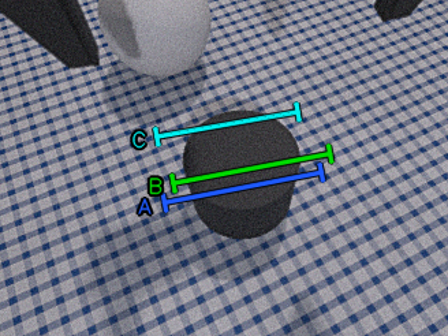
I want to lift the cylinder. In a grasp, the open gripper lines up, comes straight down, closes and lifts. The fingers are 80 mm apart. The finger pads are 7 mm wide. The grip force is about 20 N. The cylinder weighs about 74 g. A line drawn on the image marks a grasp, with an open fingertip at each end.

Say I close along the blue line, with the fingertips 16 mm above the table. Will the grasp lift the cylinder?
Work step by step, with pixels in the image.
Open fingertips: (164, 202) and (321, 172)
Way in: clear.
The fingers overlap it by 20 mm from their tips.
Width at the pads: 52 mm
Once gripped, the pads press on it about 5° from head-on.
Weight: about 74 g
Center of mass: (241, 175), 6 mm horizontally from the middle of where it's gripped
The pads can hold that.
Answer: Yes
